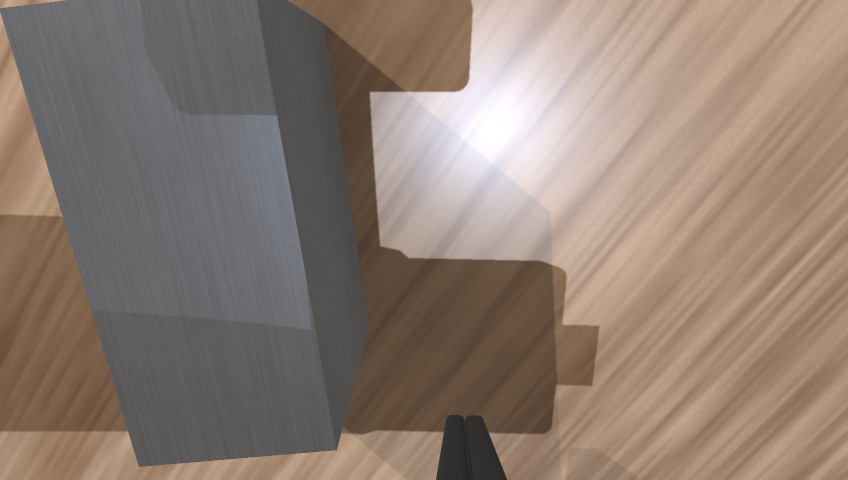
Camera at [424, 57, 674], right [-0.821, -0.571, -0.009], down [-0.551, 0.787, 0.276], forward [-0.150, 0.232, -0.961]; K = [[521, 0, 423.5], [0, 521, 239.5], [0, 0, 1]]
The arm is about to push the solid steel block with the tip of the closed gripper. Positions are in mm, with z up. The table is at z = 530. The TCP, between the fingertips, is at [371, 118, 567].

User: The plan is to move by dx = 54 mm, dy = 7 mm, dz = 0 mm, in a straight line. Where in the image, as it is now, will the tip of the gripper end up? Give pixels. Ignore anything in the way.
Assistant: [254, 342]

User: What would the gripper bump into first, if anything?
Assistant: The solid steel block

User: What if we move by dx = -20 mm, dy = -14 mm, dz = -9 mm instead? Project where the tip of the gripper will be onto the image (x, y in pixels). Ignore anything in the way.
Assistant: [557, 416]
